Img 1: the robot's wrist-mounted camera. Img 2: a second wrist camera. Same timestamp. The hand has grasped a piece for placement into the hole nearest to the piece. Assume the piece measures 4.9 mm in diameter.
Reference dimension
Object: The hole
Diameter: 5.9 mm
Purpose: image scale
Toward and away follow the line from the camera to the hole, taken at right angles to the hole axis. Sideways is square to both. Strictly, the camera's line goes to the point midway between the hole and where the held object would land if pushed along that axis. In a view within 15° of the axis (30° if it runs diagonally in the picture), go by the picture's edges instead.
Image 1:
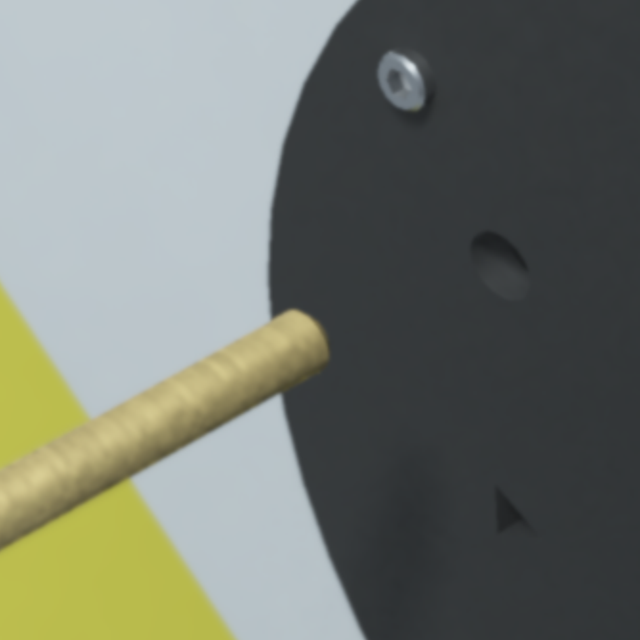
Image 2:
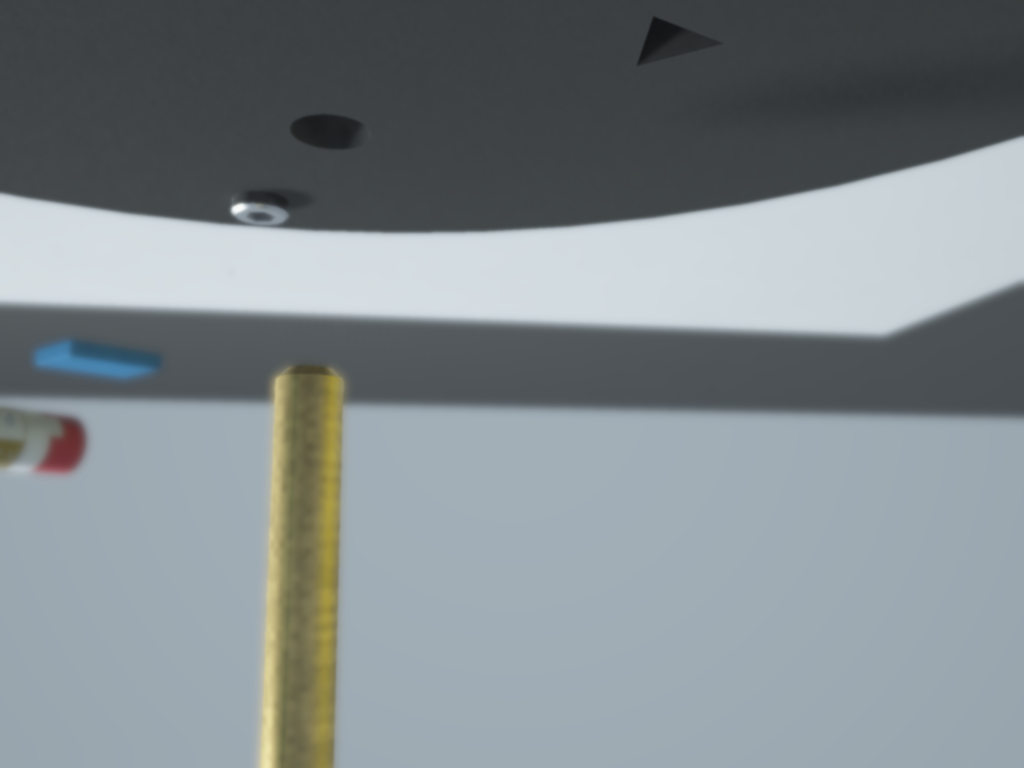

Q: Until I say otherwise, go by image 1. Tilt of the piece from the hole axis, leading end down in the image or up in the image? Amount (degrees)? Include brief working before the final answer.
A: Leading end at [314, 335]
20 mm back along its center line: [95, 457]
If it were straight, that would be at [95, 457]
The difference has a component of 0.3 px up in the image
At about 14.44 px/mm, that's 0.3 / 14.44 = 0.0 mm
Its back end leans asin(0.0 / 20) = 0° that way
So: 0°

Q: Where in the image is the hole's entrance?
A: [499, 265]

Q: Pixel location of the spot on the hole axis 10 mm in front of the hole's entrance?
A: [401, 321]

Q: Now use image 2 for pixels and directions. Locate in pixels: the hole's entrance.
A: [330, 132]

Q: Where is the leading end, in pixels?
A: [310, 369]

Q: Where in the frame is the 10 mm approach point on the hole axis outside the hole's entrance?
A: [327, 262]

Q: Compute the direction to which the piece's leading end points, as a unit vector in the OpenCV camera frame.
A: [-0.01, -0.98, 0.17]

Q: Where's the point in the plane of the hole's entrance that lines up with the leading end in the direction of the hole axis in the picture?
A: [317, 143]

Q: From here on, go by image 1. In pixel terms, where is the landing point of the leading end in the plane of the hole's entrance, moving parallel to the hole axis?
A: [488, 238]

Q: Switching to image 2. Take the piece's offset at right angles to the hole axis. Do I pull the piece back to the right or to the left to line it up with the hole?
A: right
